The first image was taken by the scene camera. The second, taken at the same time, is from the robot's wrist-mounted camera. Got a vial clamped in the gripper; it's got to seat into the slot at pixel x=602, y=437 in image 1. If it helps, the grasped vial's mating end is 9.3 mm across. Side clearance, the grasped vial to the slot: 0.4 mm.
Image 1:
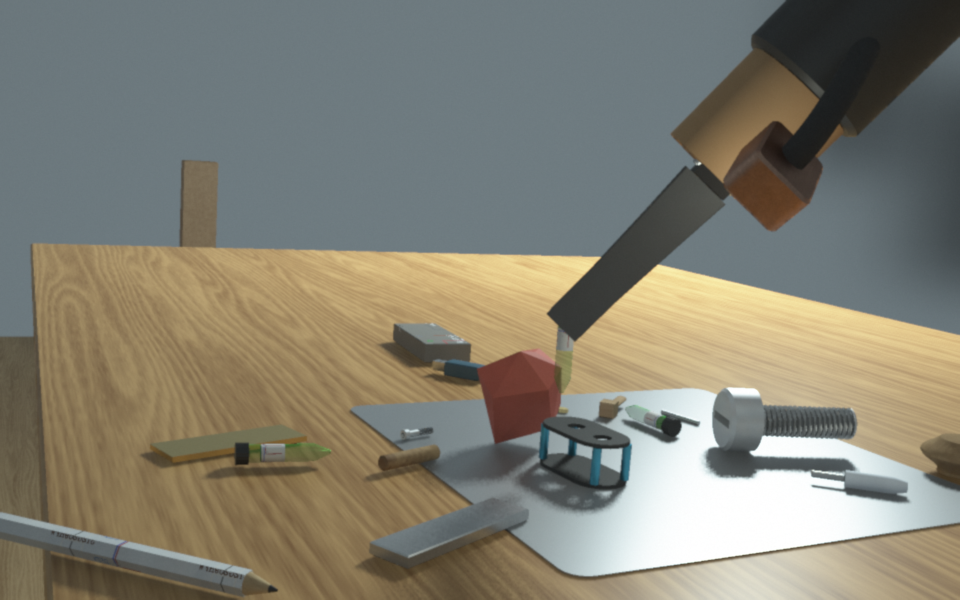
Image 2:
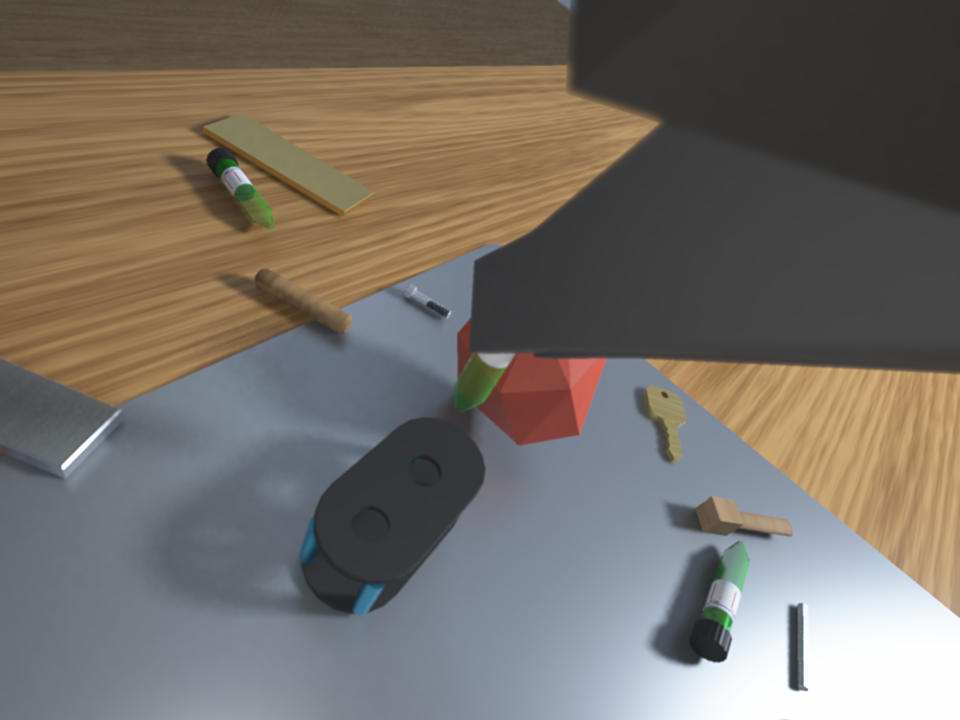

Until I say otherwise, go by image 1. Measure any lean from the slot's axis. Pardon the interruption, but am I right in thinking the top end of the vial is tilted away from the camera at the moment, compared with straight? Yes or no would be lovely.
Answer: Yes
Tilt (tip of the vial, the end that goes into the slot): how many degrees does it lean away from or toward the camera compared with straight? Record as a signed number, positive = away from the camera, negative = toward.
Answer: -3°
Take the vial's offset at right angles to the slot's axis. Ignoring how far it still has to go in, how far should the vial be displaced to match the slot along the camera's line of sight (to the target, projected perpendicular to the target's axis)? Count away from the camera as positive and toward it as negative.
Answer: -26.1 mm
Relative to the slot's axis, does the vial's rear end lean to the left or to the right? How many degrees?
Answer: 1 degree left
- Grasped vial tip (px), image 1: [561, 392]
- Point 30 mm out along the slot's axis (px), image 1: [607, 382]
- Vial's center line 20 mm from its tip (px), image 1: [563, 357]
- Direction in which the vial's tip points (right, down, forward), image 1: [-0.06, 0.99, 0.10]
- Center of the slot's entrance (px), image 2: [370, 524]
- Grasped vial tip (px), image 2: [459, 409]
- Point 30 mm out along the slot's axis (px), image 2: [400, 464]
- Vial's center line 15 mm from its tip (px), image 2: [479, 376]
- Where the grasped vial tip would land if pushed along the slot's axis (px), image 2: [441, 440]
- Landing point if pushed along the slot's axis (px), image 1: [559, 420]
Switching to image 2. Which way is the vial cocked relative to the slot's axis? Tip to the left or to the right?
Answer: Left
